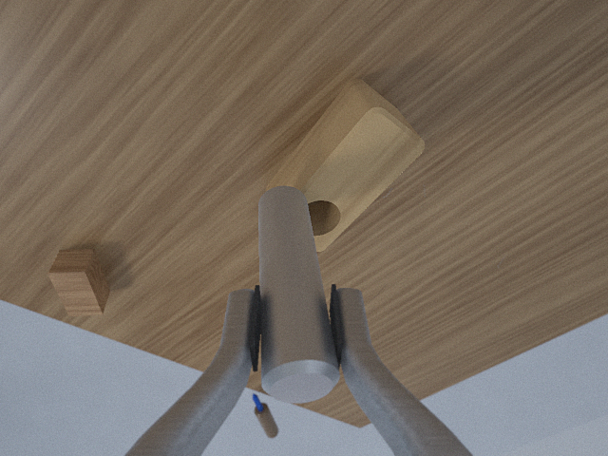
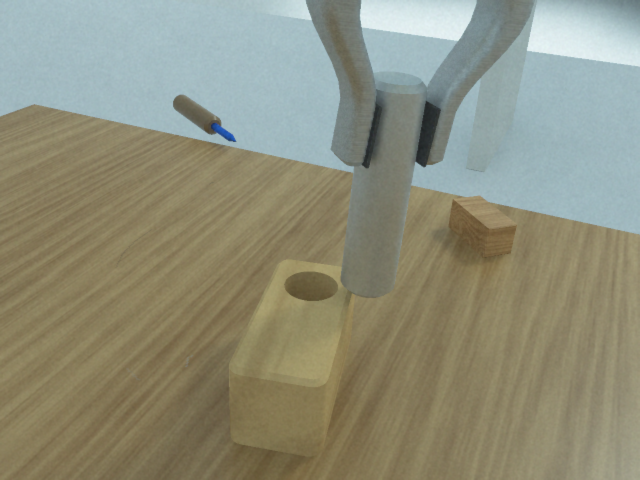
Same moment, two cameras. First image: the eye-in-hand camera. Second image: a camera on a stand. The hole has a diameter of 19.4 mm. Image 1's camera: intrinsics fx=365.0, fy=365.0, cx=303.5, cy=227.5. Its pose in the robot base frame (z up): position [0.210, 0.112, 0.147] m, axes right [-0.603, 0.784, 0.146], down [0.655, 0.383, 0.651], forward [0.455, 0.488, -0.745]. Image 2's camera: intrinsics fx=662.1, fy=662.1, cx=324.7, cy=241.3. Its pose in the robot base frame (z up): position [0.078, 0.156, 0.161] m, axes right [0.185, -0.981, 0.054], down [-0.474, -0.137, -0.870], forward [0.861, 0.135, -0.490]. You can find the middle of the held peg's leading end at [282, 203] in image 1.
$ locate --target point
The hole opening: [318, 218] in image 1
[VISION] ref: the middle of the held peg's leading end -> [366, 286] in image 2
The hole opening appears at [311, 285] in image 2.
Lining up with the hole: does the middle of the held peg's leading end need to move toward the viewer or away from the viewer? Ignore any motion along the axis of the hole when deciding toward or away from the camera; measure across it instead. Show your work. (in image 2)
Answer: Image 2: tip at [366, 286], hole at [311, 285]
Image 1: tip at [282, 203], hole at [318, 218]
Let g be the gap along the axis, d the offset away from image 2's camera, and s the offset to the right in image 2
s ≈ 19.6 mm
In image 2 it looks 0.8 mm out along the axis: 0.84 g + 0.55 d - 0.03 s = 0.8
In image 1 it looks -11.7 mm across the axis (right is positive): -0.69 d - 0.72 s = -11.7
Solving: g = 3.9 mm, d = -3.5 mm
=> Away
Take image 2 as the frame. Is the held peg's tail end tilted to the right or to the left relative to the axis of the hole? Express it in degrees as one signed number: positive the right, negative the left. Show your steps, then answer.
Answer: Tip at [366, 286]
50 mm back along its center line: [386, 152]
If it were straight, that would be at [380, 152]
The difference has a component of 6.0 px to the right
At about 3.19 px/mm, that's 6.0 / 3.19 = 1.9 mm
Its tail end leans asin(1.9 / 50) = 2° that way, so its tip points to the left
=> 2
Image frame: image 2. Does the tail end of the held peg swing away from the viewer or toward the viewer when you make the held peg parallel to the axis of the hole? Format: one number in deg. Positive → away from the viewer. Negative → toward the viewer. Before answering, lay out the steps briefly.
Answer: If it were straight, the held peg would be seen about 57° from end-on
It's seen about 58° from end-on
Its tail end leans 58 - 57 = 1° away from the viewer, so its tip points toward the viewer
=> -1
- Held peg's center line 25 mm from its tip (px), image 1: [287, 247]
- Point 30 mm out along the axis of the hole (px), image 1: [332, 271]
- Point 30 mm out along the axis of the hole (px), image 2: [315, 211]
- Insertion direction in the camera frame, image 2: [-0.05, 0.87, 0.49]
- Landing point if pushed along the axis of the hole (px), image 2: [365, 295]
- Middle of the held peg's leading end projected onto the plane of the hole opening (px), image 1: [281, 197]
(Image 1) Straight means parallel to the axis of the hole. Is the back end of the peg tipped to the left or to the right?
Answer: left
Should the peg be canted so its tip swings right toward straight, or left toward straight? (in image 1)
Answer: Left
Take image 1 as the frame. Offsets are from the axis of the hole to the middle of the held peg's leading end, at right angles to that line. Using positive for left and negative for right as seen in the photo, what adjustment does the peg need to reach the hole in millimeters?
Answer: -12.6 mm
